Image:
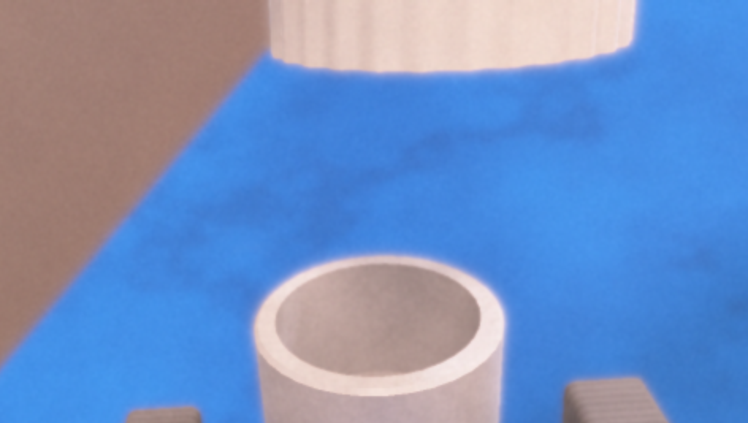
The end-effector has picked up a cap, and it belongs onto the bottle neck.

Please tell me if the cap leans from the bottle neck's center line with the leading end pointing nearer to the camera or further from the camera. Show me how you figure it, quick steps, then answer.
If it were straight, the cap would be seen about 70° from end-on
It's seen about 83° from end-on
Its tail end leans 83 - 70 = 13° further from the camera, so its leading end points nearer to the camera
So: nearer

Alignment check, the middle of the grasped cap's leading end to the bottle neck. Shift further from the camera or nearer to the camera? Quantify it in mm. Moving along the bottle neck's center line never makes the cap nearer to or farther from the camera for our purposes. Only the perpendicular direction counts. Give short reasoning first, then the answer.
Leading end at (445, 44), bottle neck at (376, 315)
Gap along the axis ≈ 23.4 mm
Pushed straight on, it lands at (442, 288)
Its miss has a component of 26.1 px further from the camera
Scale that way ≈ 5.83 px/mm
Offset = 26.1 / 5.83 = 4.5 mm
So: nearer, 4.5 mm

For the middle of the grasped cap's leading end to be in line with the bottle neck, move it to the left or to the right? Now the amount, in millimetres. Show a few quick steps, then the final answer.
Leading end at (445, 44), bottle neck at (376, 315)
Gap along the axis ≈ 23.4 mm
Pushed straight on, it lands at (442, 288)
Its miss has a component of 66.6 px to the right
Scale that way ≈ 10.87 px/mm
Offset = 66.6 / 10.87 = 6.1 mm
So: left, 6.1 mm

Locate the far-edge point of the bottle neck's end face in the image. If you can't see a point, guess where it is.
(378, 255)

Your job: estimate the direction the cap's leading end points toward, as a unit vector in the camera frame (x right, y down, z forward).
[0.06, 0.91, 0.42]

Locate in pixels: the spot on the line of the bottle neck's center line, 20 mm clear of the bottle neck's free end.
(369, 109)

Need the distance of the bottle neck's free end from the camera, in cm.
9.8 cm
